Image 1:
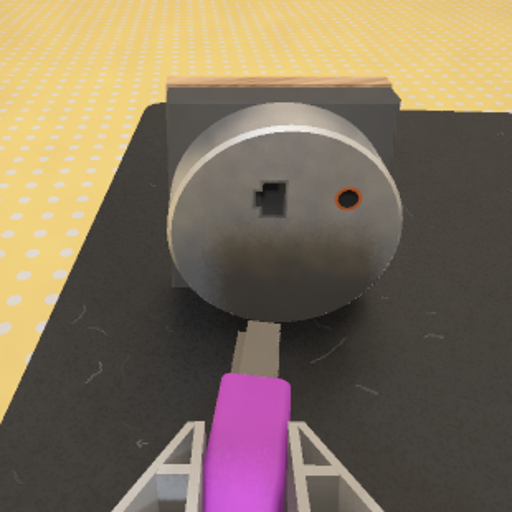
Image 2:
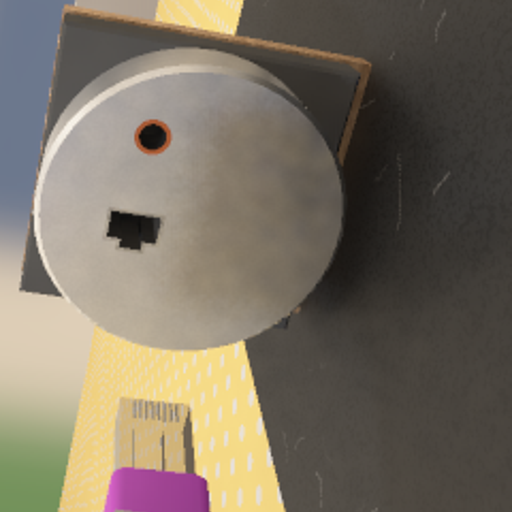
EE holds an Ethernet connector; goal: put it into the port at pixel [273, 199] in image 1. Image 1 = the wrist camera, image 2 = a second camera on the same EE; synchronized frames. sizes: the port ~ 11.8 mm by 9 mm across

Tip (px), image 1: [264, 342]
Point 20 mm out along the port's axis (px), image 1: [281, 239]
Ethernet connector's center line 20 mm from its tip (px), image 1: [253, 424]
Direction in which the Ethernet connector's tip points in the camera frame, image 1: [0.18, -0.40, 0.90]
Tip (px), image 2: [152, 413]
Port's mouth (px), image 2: [134, 227]
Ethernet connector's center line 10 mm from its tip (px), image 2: [153, 466]
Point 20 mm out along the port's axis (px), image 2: [137, 270]
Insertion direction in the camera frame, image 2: [-0.03, -0.31, 0.95]
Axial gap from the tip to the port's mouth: 53.3 mm
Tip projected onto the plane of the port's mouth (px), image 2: [138, 258]
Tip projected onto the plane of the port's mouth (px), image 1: [247, 206]
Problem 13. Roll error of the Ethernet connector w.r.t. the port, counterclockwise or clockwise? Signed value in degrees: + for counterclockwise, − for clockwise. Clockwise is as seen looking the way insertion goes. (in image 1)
2
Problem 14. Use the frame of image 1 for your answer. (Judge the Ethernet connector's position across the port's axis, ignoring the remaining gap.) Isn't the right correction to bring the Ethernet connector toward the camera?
Yes
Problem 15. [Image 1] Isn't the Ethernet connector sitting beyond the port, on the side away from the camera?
Yes
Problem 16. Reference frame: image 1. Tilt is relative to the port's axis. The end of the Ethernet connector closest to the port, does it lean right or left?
It leans right.
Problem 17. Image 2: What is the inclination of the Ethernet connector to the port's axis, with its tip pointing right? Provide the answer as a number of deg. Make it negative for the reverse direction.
3
